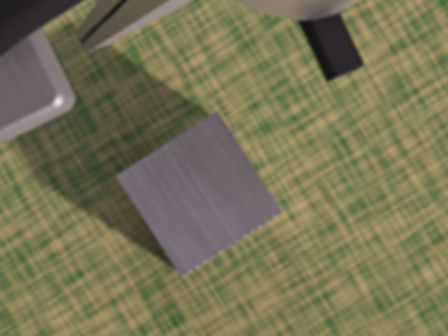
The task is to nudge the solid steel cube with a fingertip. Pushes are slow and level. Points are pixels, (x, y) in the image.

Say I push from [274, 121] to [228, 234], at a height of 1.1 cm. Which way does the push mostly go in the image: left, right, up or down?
down

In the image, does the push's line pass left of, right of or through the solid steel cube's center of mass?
Right of it

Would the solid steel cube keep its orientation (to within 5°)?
No
